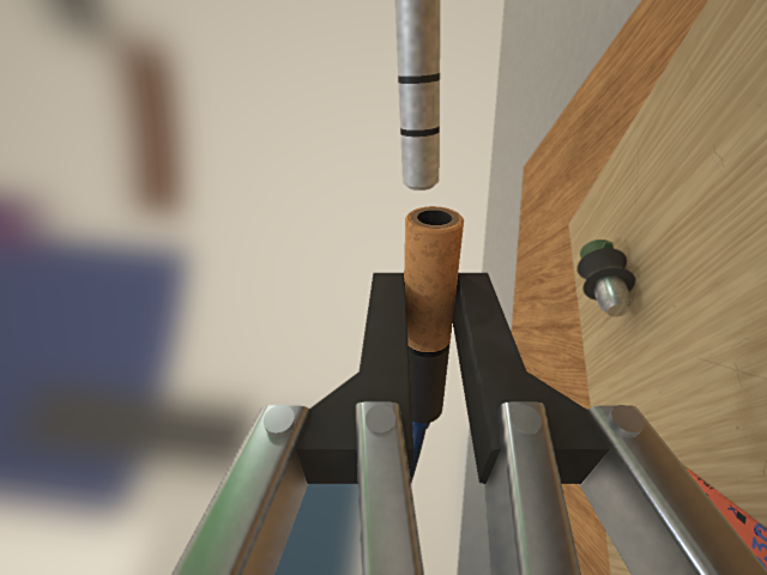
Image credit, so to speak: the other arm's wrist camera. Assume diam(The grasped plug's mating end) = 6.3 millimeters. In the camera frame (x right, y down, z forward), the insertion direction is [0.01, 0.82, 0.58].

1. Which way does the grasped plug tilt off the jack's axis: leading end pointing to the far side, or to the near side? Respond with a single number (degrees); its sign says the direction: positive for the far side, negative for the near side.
-3
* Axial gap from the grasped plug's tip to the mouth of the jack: 8.6 mm
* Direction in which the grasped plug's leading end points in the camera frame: [0.07, 0.84, 0.53]

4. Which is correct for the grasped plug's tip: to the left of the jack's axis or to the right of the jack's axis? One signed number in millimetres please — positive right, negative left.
-2.8
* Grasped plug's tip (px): (421, 186)
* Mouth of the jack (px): (434, 217)
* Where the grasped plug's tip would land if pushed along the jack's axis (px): (419, 230)
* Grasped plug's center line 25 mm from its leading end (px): (417, 14)

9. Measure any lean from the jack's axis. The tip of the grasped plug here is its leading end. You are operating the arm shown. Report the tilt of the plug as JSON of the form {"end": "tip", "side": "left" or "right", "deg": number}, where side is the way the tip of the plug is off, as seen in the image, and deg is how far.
{"end": "tip", "side": "right", "deg": 4}

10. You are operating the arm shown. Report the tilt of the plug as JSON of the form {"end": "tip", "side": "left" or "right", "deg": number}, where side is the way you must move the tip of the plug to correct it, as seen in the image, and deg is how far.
{"end": "tip", "side": "left", "deg": 4}
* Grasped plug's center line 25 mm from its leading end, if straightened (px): (428, 14)

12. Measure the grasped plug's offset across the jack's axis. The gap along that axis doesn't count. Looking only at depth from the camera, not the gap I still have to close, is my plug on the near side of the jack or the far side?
It's on the near side.
